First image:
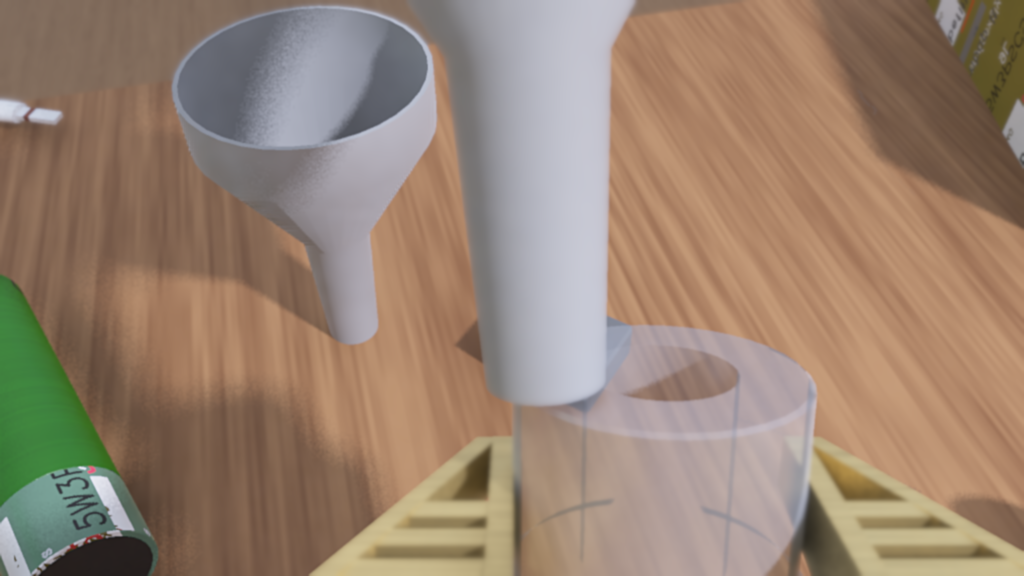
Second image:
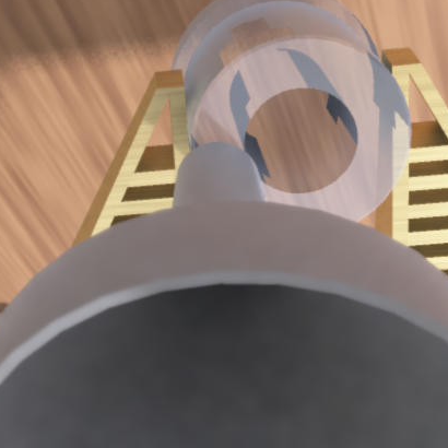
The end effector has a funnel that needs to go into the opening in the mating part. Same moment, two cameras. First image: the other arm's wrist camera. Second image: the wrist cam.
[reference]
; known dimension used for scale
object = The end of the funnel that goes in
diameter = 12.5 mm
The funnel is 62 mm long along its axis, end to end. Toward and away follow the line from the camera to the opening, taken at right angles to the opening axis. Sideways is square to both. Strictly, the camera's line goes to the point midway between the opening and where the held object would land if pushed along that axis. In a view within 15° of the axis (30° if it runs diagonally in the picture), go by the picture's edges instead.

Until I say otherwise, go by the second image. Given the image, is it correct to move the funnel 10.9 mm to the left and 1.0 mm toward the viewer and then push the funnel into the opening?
No. That move goes the wrong way. Swing the funnel's back end 4° to the right, pivoting on its tip. Move the funnel 10.9 mm to the right and 1.0 mm toward the viewer. Then slide it straight in.

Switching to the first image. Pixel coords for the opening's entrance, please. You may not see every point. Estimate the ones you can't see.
(661, 371)

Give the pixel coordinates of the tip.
(545, 380)

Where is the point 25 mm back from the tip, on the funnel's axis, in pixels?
(528, 77)

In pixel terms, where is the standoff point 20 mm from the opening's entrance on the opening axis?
(671, 143)

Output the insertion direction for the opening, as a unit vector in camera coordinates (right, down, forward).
[0.00, 0.96, 0.28]

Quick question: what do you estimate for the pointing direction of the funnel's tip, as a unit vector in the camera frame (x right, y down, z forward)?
[0.06, 0.95, 0.30]

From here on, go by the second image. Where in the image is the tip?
(217, 180)

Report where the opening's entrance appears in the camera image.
(300, 141)

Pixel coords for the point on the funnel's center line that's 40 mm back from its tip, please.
(230, 364)

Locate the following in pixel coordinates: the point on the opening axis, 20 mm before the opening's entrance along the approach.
(332, 207)

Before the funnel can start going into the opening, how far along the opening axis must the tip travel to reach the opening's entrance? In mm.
0.6 mm

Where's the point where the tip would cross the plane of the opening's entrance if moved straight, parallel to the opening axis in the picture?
(216, 178)

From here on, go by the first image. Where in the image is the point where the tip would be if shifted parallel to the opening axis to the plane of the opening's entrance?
(545, 387)
